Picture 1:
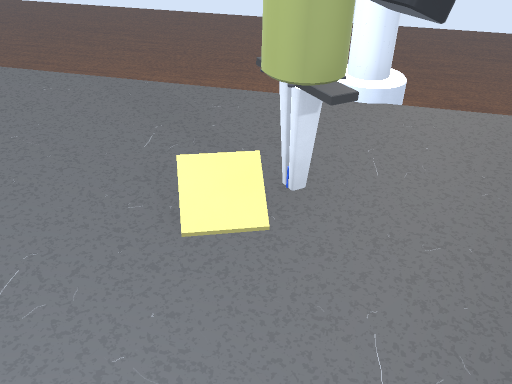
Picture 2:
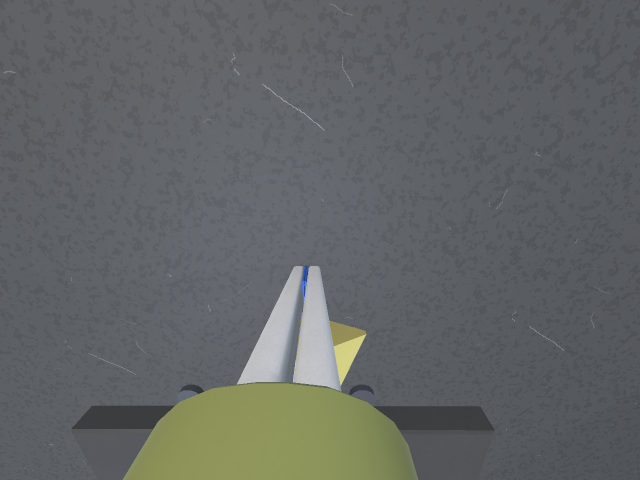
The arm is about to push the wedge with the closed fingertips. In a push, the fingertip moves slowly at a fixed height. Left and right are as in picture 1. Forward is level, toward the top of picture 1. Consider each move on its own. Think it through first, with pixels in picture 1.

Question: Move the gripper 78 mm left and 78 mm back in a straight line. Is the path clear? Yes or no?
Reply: Path of the gripper's tip: (293, 185) to (175, 248)
Height above the table: 4 mm to 4 mm
After 22 mm, a finger hits the wedge at (260, 157).
Answer: No

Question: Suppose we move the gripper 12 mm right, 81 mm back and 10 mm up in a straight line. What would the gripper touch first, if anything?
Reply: Path of the gripper's tip: (293, 185) to (324, 241)
Height above the table: 4 mm to 14 mm
Nothing is in the way.
Answer: Nothing
